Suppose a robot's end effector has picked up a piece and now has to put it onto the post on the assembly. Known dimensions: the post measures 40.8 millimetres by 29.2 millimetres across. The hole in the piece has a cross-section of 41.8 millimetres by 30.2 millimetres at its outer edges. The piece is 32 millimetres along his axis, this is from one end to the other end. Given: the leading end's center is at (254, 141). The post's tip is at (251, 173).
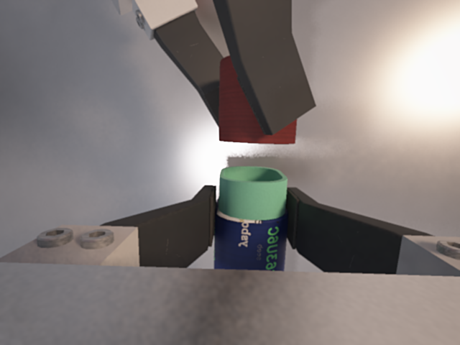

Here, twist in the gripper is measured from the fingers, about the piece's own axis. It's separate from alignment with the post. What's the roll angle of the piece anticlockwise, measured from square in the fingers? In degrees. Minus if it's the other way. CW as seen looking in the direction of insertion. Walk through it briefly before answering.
Across its leading end, its midline runs from (218, 140) to (289, 142)
Square in the fingers, that would run from (220, 141) to (284, 142)
So it's rolled about 19° clockwise
Final answer: -19

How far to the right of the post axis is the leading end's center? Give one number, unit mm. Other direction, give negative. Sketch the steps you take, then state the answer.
Leading end at (254, 141), post at (251, 173)
Gap along the axis ≈ 14.1 mm
Pushed straight on, it lands at (253, 171)
Its miss has a component of 1.2 px to the right
Scale that way ≈ 2.15 px/mm
Offset = 1.2 / 2.15 = 0.6 mm
Final answer: +0.6

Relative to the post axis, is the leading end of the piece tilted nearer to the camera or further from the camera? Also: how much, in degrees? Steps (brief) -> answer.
If it were straight, the piece would be seen about 87° from end-on
It's seen about 88° from end-on
Its rear end leans 88 - 87 = 1° further from the camera, so its leading end points nearer to the camera
Final answer: Nearer, 1°

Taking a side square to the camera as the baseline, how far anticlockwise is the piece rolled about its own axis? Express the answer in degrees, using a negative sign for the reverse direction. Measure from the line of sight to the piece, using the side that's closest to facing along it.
+7

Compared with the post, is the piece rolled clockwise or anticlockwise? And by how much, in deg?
Anticlockwise, 2°
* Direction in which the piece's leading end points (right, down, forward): [-0.03, 0.98, 0.18]
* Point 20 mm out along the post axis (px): (253, 128)
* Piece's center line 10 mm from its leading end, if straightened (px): (255, 119)
